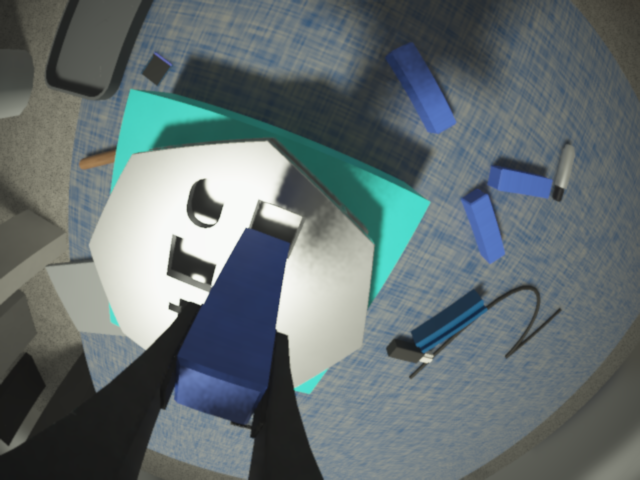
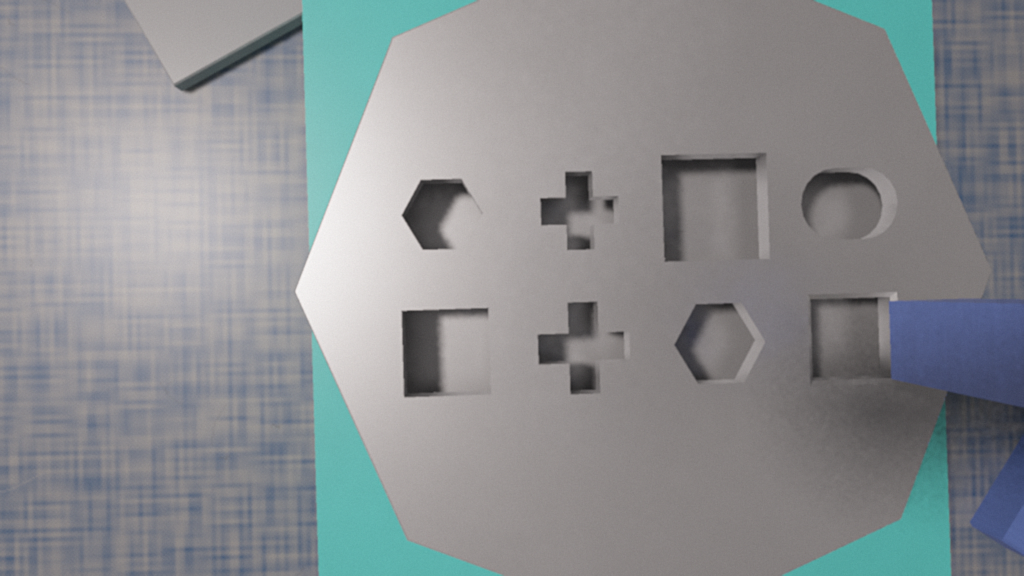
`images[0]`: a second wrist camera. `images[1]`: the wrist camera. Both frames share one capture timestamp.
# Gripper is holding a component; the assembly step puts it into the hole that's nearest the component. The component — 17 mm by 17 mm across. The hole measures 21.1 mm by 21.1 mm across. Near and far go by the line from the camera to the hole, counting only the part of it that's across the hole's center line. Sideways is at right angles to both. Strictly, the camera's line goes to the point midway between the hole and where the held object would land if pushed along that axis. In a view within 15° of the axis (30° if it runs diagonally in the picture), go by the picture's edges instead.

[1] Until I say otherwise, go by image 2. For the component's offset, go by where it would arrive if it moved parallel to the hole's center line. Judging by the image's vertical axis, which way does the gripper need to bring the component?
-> Down

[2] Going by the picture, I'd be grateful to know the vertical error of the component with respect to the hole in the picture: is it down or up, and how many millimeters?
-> Up, 2 mm

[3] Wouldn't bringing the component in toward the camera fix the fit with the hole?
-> Yes

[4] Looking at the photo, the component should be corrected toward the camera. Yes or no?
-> Yes

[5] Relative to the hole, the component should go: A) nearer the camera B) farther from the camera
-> A
